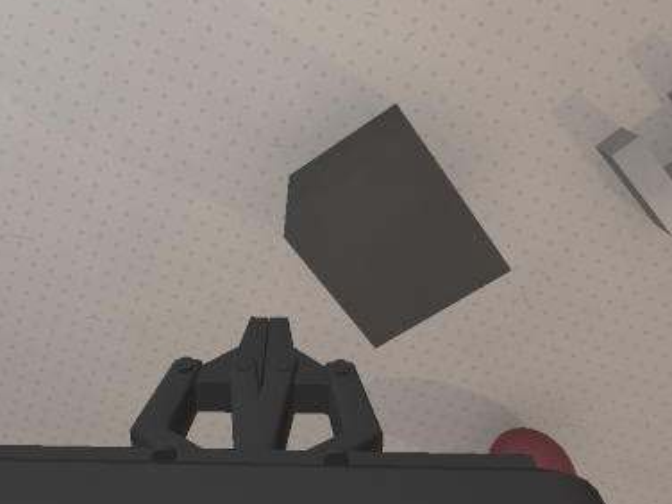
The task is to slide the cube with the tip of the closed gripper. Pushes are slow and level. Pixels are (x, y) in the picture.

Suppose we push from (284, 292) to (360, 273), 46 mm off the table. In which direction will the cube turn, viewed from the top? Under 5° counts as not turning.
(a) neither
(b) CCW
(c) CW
b

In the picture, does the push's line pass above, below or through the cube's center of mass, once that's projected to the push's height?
Below it
